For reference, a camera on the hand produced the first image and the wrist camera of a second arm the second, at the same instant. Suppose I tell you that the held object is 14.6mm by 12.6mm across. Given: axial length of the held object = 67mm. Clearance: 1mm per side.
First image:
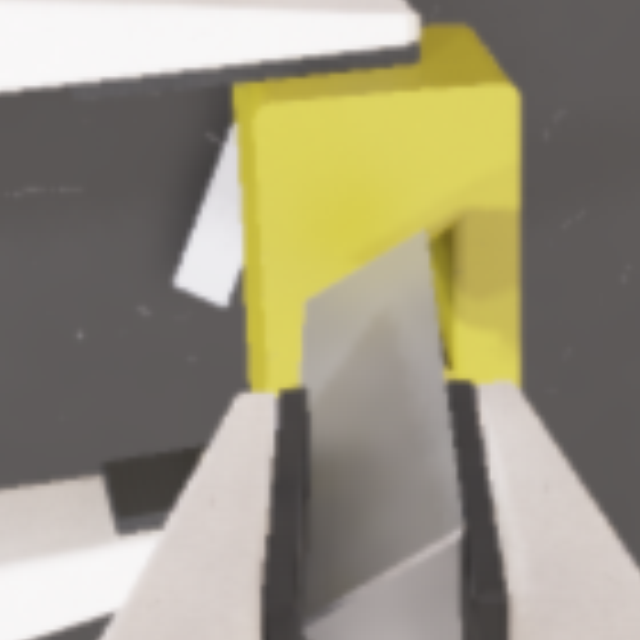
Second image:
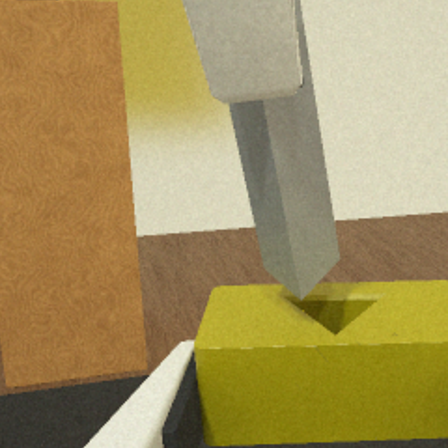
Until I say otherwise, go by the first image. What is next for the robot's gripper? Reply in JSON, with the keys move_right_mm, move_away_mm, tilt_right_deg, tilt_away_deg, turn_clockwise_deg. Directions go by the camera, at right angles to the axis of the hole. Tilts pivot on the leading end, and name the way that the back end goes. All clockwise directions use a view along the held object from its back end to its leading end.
{"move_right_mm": 1.8, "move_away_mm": 6.9, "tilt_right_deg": 7, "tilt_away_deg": 10, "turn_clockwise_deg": 0}
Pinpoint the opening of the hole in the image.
(409, 308)
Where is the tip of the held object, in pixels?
(386, 296)
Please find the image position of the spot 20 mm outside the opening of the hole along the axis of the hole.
(449, 397)
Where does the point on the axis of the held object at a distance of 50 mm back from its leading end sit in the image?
(399, 517)
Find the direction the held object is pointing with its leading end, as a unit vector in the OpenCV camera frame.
[-0.08, -0.29, 0.95]
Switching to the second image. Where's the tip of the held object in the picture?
(302, 277)
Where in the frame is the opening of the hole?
(334, 307)
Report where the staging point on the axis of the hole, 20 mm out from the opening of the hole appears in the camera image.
(332, 208)
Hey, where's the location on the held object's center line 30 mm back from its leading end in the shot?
(273, 124)
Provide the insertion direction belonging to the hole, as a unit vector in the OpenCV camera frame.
[0.00, 0.93, 0.37]
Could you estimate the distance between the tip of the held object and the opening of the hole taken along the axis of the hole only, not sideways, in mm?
8 mm
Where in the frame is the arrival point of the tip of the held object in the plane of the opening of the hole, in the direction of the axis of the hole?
(303, 317)
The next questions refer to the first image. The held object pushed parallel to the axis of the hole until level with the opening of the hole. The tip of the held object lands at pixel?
(372, 262)
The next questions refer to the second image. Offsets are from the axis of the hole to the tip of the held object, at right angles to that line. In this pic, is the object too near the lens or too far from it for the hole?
Too near
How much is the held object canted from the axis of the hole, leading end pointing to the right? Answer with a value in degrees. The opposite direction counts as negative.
7
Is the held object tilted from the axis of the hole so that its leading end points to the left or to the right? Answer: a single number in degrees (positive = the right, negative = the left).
7
